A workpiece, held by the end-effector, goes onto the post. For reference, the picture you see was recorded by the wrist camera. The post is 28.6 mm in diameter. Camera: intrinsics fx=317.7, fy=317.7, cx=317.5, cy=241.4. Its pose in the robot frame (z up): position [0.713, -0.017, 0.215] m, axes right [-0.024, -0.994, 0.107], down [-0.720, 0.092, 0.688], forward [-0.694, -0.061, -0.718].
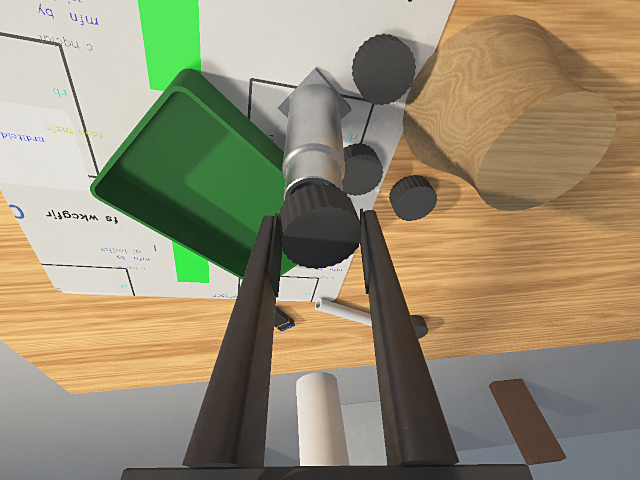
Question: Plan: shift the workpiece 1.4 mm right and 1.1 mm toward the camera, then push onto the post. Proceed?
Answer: No. That move goes the wrong way. Swing the workpiece's back end 9° left and 7° away from the camera, pivoting on its leading end. Shift the workpiece 1.4 mm left and 1.1 mm toward the camera. Then push it straight on.
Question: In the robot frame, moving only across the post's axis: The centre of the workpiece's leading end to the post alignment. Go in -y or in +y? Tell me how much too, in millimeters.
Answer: +y, 1.4 mm
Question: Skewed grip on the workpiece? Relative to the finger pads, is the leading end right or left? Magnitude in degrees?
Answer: left, 10°
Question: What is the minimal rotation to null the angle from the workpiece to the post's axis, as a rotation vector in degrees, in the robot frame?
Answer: [-10, -6, 0]
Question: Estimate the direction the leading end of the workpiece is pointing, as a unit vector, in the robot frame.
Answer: [-0.02, 0.06, -1.00]
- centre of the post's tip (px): (313, 200)
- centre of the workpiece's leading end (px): (316, 216)
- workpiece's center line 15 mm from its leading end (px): (322, 237)
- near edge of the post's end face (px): (313, 177)
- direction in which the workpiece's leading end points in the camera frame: [-0.17, -0.67, 0.72]
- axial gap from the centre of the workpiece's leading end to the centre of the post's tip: 9.6 mm
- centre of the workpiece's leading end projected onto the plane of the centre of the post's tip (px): (316, 202)
